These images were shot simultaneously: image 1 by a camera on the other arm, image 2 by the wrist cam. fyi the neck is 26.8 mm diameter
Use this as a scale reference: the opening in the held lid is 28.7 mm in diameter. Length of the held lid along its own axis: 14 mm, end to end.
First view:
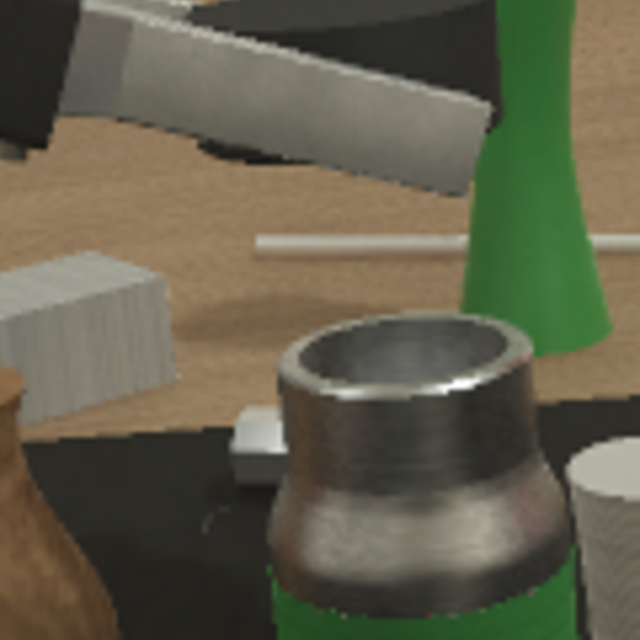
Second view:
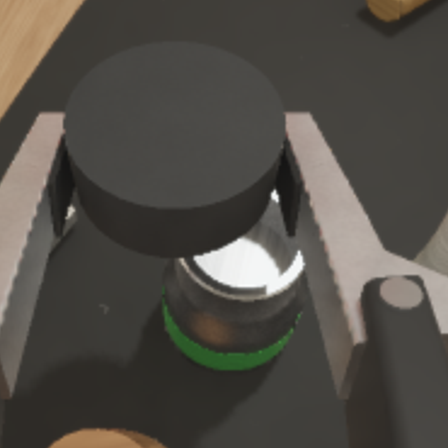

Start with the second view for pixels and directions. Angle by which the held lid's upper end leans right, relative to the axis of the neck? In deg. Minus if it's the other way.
0
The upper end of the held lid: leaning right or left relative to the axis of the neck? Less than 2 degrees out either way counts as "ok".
ok
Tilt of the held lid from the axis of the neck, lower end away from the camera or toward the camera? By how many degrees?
0 degrees
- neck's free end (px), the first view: [403, 349]
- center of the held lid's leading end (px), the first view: [350, 130]
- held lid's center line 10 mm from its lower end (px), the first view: [341, 37]
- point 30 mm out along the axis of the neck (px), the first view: [378, 63]
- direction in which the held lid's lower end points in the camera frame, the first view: [0.09, 0.94, 0.32]
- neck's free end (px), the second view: [244, 236]
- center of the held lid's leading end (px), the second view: [174, 170]
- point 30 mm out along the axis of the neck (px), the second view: [262, 135]
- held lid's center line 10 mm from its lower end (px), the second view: [174, 130]
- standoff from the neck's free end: 20.8 mm
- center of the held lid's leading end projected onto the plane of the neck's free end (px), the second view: [174, 235]
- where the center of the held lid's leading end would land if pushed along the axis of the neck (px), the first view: [366, 315]
